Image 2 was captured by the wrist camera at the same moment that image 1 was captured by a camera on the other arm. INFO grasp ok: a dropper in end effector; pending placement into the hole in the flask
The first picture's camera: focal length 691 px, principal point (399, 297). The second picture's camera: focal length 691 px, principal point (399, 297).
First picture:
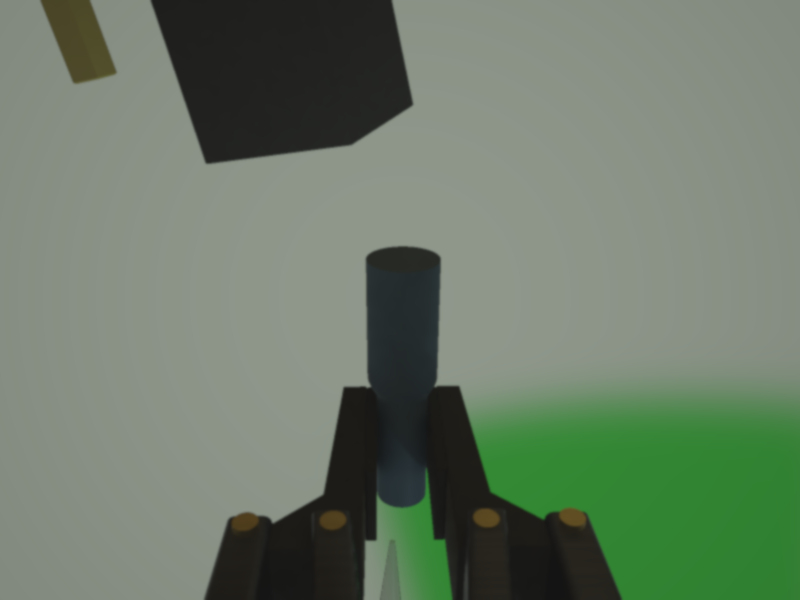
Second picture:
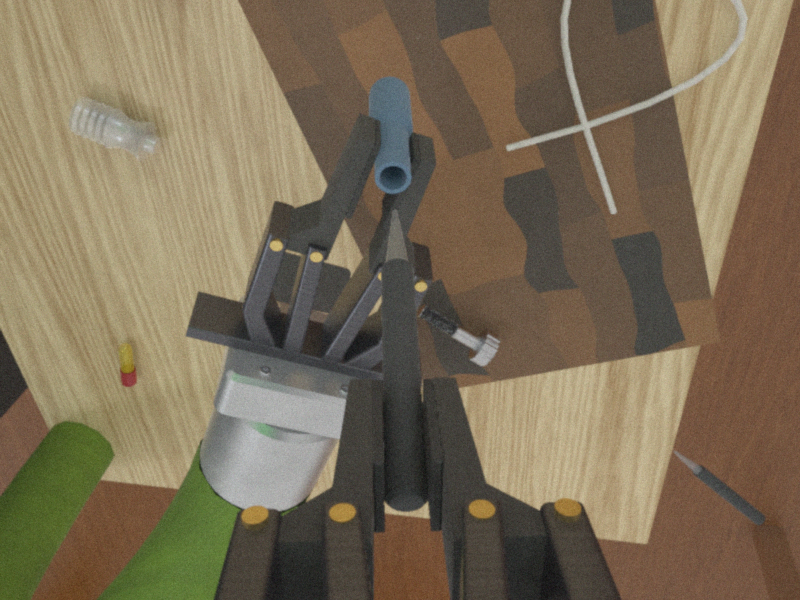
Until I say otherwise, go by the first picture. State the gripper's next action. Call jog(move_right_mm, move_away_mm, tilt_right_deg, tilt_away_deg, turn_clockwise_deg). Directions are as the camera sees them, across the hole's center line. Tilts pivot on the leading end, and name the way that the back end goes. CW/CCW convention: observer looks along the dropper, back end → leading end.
jog(2.2, 5.0, 1, 4, 0)
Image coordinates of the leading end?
(392, 541)
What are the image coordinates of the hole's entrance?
(401, 491)
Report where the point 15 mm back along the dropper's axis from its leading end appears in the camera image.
(390, 590)
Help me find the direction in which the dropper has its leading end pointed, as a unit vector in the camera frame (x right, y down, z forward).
[0.03, -0.94, -0.33]
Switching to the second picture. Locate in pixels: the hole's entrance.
(393, 177)
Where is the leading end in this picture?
(395, 211)
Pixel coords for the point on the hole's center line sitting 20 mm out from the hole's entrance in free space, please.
(394, 212)
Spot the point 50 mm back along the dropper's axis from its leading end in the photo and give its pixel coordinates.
(399, 326)
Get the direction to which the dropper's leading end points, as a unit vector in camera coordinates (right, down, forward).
[-0.03, -0.71, 0.70]
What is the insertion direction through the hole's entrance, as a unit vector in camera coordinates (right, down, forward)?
[-0.03, -0.66, 0.75]
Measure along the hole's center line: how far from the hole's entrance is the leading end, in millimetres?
11 mm
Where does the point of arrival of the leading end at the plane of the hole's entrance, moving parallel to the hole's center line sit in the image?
(394, 192)
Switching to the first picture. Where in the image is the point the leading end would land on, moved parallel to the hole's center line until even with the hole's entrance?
(392, 504)
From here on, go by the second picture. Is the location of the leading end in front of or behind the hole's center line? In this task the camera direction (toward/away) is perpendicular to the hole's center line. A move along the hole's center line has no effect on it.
behind
